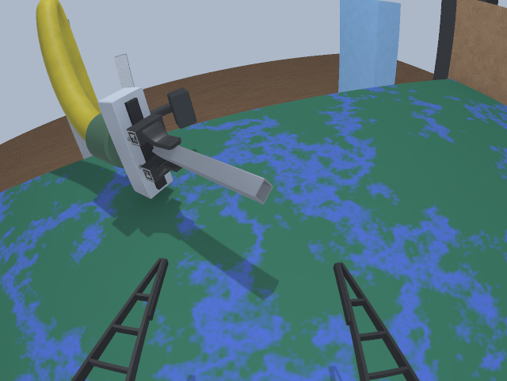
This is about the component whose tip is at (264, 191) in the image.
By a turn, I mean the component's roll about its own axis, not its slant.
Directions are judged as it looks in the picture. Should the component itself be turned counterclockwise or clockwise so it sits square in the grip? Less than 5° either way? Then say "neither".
clockwise

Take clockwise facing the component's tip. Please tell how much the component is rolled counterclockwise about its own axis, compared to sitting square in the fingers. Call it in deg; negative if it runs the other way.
32

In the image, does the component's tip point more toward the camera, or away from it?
toward

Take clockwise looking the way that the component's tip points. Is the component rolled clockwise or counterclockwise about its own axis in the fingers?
clockwise
